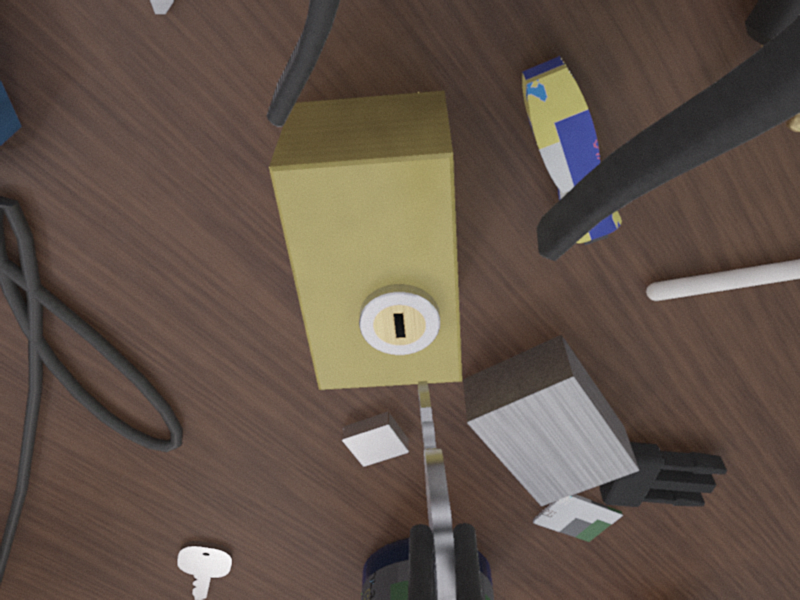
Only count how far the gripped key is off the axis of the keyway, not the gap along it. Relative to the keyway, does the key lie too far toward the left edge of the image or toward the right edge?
It lies too far toward the right edge.
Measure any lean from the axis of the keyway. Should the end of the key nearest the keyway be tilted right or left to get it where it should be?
right
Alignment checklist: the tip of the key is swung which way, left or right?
left
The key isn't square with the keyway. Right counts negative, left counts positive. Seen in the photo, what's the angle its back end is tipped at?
-4°
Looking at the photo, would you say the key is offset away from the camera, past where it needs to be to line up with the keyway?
No
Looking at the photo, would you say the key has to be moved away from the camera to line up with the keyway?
Yes
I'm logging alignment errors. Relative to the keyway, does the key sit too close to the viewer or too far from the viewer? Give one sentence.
It sits too close to the viewer.
